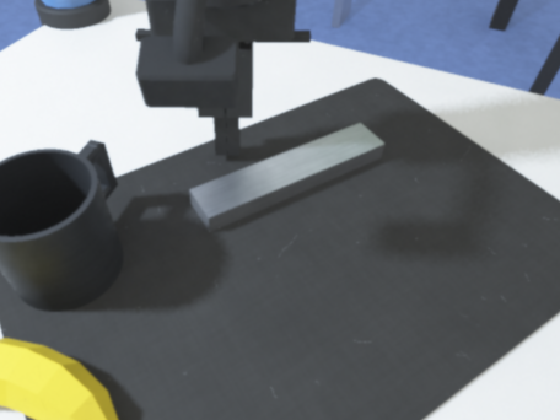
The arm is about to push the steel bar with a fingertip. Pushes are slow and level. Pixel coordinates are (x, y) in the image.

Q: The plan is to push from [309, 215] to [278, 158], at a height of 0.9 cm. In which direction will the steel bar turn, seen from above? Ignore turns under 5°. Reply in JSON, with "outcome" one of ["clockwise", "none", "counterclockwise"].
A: {"outcome": "clockwise"}
